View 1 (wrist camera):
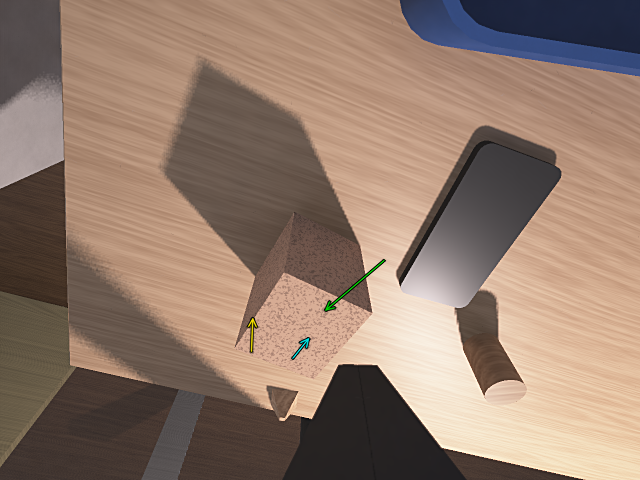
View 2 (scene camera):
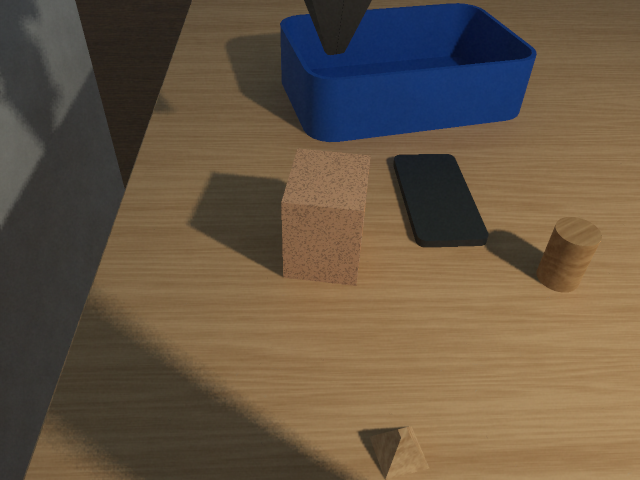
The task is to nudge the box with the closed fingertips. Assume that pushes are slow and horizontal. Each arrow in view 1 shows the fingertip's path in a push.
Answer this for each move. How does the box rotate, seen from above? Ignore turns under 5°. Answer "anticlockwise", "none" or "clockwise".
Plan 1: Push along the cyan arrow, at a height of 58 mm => anticlockwise
